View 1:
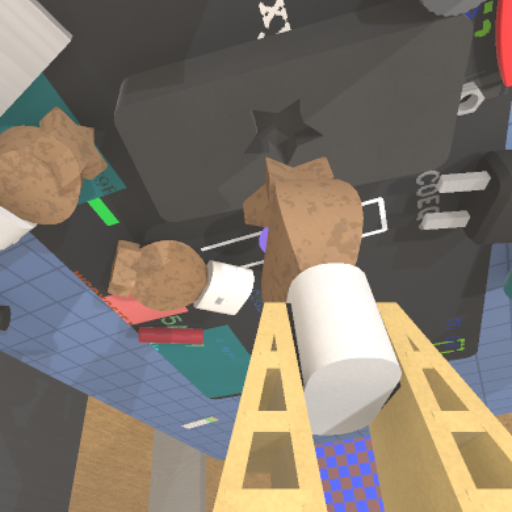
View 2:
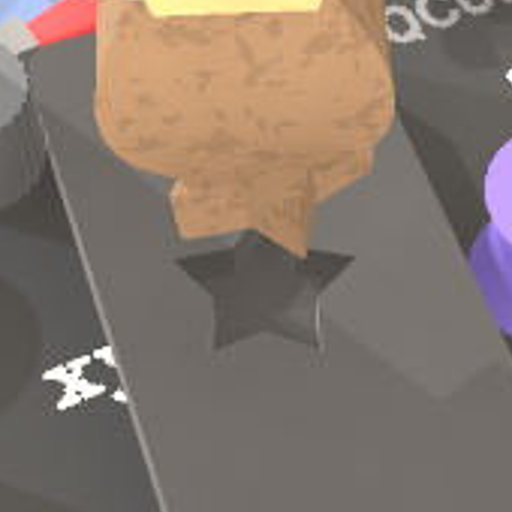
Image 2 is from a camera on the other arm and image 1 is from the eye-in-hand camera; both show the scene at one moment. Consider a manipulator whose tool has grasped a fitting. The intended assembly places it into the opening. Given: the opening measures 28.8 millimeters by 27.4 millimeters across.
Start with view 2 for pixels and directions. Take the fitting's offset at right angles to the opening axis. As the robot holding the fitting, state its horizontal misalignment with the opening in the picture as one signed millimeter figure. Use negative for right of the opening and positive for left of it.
-1.0 mm
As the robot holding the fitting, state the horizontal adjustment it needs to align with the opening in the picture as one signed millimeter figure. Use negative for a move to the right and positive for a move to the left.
+1.0 mm
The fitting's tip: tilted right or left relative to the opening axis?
Right
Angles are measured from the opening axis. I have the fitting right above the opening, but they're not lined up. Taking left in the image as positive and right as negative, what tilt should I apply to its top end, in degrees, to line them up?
-5°
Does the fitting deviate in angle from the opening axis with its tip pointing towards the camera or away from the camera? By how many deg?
0°
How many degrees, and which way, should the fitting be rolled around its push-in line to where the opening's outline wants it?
16° counterclockwise.
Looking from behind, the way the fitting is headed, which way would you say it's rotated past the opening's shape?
Clockwise.
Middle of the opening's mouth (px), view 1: (281, 134)
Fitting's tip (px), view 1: (289, 189)
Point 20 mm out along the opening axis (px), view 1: (288, 170)
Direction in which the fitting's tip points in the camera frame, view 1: [-0.01, -0.71, 0.70]
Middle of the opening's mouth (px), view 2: (264, 283)
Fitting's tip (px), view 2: (267, 181)
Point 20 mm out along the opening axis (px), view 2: (261, 210)
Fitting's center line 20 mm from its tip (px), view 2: (250, 91)
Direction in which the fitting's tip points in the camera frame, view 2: [0.07, 0.53, 0.84]
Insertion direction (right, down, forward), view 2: [-0.01, 0.53, 0.85]
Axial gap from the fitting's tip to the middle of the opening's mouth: 2.79 cm
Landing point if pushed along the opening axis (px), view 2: (271, 286)
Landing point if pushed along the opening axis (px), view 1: (278, 136)
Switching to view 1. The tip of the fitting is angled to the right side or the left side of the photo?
It is angled to the left side.
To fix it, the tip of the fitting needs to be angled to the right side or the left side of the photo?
It needs to be angled to the right side.
